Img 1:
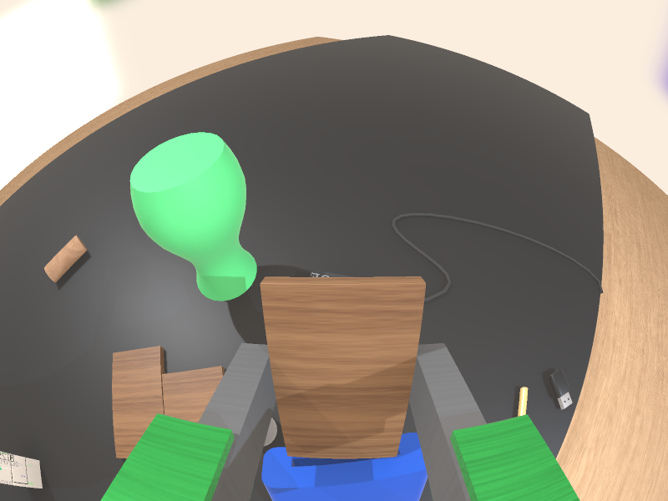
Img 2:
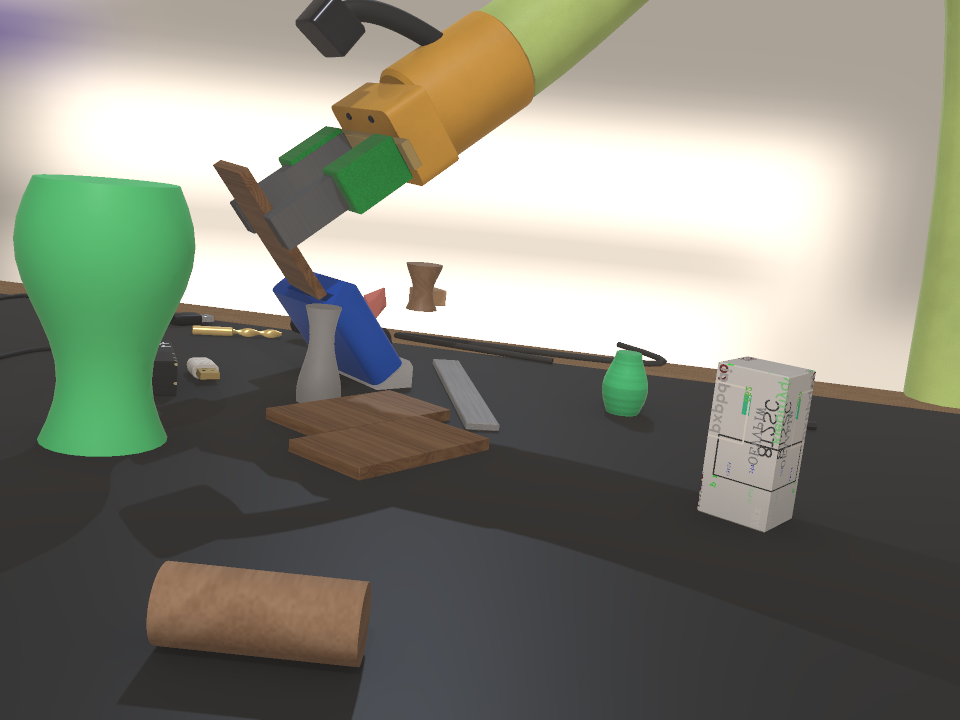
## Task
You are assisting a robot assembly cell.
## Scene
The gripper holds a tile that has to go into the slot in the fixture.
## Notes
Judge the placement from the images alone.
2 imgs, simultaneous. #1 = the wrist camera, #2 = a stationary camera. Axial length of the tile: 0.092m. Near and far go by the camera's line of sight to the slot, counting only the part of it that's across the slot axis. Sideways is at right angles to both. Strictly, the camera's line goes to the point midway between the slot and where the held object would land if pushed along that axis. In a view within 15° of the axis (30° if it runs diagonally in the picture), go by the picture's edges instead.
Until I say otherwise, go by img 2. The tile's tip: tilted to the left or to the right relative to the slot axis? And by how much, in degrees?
0 degrees
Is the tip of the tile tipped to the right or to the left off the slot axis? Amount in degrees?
0 degrees
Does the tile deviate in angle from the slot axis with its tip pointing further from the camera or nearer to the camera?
Nearer
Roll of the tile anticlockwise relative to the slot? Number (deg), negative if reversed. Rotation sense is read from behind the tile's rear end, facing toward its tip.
-7
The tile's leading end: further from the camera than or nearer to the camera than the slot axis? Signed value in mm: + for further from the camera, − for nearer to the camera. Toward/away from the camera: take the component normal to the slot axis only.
-1.7
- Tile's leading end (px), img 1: (342, 454)
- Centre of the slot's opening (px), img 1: (345, 457)
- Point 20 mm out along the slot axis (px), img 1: (344, 433)
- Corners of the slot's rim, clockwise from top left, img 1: (291, 456), (396, 444), (399, 453), (291, 466)
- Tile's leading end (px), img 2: (307, 289)
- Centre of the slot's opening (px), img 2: (309, 291)
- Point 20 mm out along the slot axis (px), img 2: (293, 266)
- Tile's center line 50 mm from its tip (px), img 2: (266, 224)
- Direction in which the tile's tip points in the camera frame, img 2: [0.42, 0.76, 0.50]
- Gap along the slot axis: 2.6 mm
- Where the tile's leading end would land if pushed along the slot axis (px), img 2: (309, 292)
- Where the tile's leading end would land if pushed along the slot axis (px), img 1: (342, 456)
